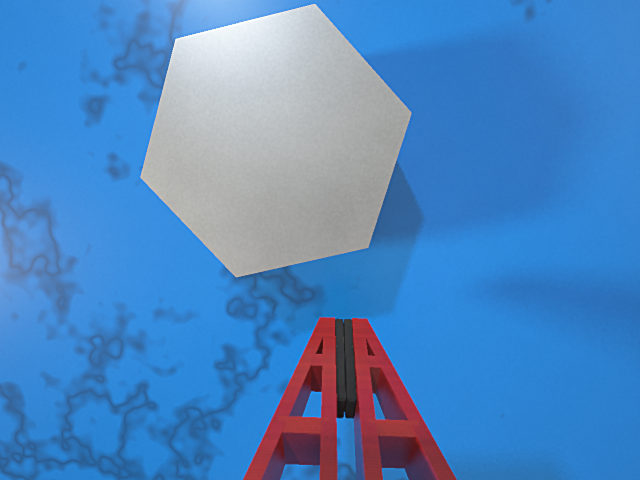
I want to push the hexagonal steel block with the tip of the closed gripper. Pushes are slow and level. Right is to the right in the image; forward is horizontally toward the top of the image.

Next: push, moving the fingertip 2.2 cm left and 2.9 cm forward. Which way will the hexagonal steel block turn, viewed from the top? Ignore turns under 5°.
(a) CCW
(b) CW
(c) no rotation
b

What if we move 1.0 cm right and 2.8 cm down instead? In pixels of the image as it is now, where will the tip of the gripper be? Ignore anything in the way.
(367, 301)
